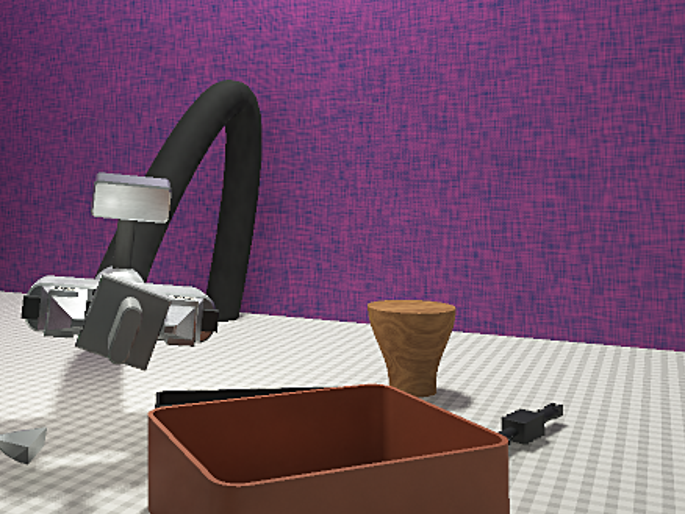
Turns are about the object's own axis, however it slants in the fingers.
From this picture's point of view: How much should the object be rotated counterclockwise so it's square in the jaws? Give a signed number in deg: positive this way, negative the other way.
15
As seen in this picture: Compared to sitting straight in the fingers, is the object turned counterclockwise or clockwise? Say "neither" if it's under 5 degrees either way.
Clockwise
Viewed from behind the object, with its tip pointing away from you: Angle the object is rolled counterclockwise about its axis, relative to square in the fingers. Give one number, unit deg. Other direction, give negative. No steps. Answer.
15
